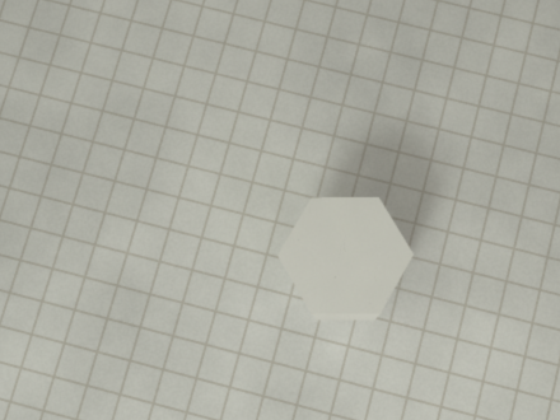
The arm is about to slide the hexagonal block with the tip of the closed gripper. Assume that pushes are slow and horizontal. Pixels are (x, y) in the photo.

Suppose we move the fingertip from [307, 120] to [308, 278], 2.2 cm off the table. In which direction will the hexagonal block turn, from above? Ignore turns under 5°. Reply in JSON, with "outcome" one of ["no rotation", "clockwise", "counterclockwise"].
{"outcome": "counterclockwise"}
